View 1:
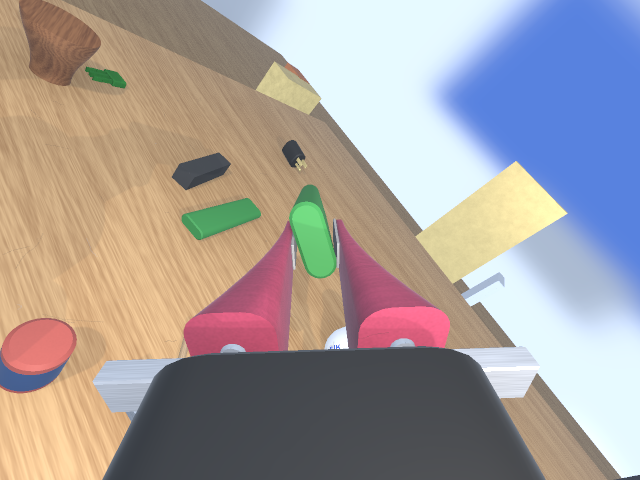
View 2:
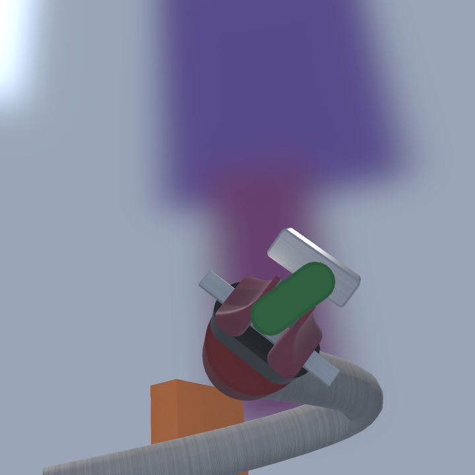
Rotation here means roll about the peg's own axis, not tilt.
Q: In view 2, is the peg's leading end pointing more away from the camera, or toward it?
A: toward

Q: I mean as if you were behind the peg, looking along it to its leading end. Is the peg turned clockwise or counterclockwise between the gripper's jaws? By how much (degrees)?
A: counterclockwise, 16°

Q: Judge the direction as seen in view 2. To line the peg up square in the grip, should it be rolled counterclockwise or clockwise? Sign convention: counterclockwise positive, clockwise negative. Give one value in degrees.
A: 16

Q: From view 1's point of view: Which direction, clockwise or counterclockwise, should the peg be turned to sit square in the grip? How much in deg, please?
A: clockwise, 16°
